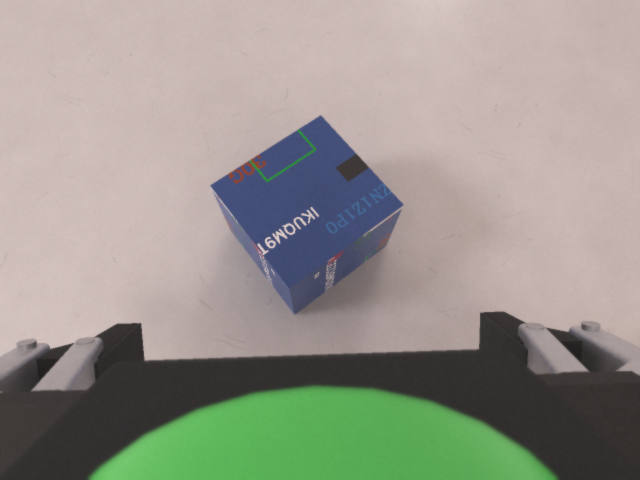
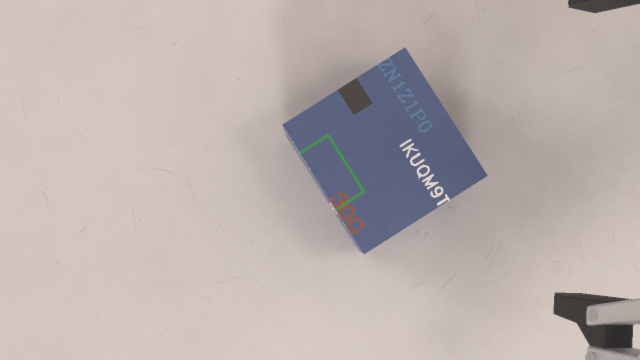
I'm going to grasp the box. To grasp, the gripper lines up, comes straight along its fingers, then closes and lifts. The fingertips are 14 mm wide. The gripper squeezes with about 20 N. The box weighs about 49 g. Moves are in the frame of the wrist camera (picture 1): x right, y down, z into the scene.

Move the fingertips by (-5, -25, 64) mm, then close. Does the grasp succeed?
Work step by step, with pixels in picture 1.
Open fingertips: (188, 256) and (420, 250)
Their height above the table: 38 mm
Way in: clear.
The fingers overlap it by 20 mm from their tips.
They meet a corner or a slope.
That's too steep for friction to hold.
Answer: No.

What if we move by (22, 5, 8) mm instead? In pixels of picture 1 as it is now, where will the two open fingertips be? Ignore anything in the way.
(220, 352) and (536, 342)

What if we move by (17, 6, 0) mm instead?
(196, 362) and (531, 351)
